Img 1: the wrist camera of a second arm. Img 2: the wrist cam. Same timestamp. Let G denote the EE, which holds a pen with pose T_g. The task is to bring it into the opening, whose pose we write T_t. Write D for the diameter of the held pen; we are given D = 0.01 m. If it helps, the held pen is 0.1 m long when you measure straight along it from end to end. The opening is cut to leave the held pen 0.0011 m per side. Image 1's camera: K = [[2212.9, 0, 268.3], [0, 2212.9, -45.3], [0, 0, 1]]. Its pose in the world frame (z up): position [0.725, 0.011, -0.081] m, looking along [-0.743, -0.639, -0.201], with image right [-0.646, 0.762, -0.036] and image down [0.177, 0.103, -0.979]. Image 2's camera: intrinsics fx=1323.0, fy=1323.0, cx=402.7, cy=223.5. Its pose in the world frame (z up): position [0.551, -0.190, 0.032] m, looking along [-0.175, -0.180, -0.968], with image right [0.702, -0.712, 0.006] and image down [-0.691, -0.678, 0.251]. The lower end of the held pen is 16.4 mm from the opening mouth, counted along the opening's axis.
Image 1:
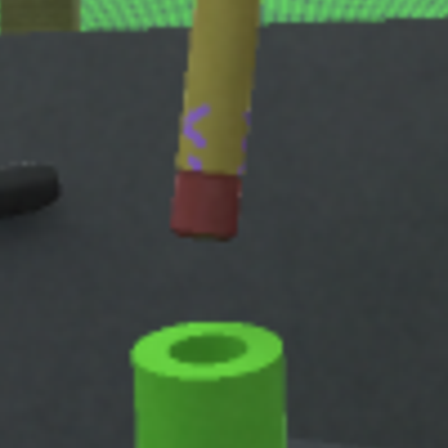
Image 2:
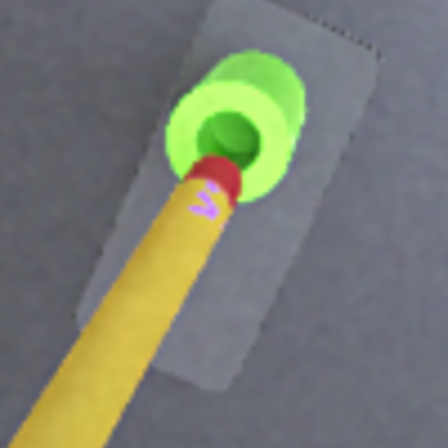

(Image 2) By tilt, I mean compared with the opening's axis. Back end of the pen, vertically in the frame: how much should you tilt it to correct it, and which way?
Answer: 15°, up
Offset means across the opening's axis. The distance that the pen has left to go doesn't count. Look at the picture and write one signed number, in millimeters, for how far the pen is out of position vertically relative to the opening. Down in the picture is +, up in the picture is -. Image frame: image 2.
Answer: +3.0 mm
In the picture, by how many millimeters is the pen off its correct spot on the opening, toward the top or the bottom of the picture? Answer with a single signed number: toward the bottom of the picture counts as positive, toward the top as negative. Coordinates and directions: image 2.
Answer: +3.0 mm
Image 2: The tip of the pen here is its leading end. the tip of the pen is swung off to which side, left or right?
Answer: right
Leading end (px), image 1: (202, 238)
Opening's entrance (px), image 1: (207, 349)
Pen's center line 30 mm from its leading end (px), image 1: (224, 37)
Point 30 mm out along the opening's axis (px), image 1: (199, 155)
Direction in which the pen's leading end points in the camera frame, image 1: [-0.10, 0.99, -0.07]
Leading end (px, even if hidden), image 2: (217, 178)
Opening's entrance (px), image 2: (228, 142)
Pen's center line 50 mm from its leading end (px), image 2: (118, 344)
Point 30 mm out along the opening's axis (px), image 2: (206, 178)
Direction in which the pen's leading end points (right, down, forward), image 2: [0.15, -0.49, 0.86]
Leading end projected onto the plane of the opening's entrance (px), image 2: (228, 158)
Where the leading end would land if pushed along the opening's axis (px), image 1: (207, 341)
